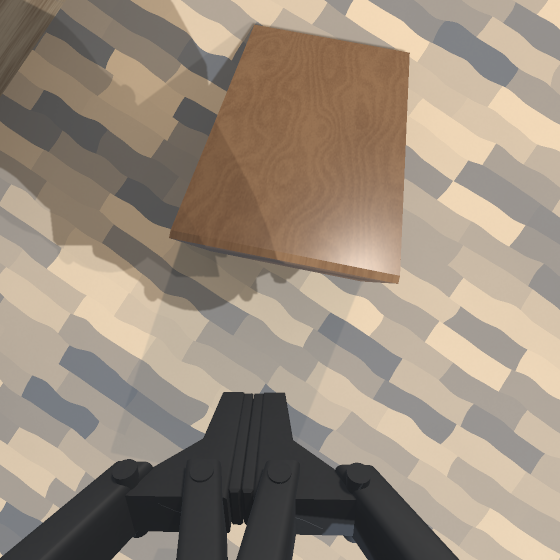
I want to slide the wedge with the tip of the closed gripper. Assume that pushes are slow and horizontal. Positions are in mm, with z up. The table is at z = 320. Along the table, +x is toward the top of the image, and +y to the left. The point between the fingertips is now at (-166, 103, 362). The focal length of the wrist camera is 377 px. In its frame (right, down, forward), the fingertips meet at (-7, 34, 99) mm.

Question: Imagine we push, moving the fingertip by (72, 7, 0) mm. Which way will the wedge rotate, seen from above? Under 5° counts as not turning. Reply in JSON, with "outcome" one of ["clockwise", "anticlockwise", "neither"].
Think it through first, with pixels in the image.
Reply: The push goes from (254, 408) to (229, 136).
In the image, it goes mostly up.
The center of mass is at (302, 176). Projected to the push's height, it's at (305, 150).
The push's line passes left of the center of mass.
Pushing up, left of the center of mass, turns it clockwise.
Answer: {"outcome": "clockwise"}

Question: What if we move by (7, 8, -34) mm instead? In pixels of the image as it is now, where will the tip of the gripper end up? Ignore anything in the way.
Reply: (240, 355)

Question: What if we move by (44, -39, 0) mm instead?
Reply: (406, 242)

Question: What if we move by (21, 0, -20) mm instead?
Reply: (261, 319)

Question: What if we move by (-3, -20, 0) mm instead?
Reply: (329, 421)

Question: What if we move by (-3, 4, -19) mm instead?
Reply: (249, 396)

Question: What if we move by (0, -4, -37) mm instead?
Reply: (275, 372)
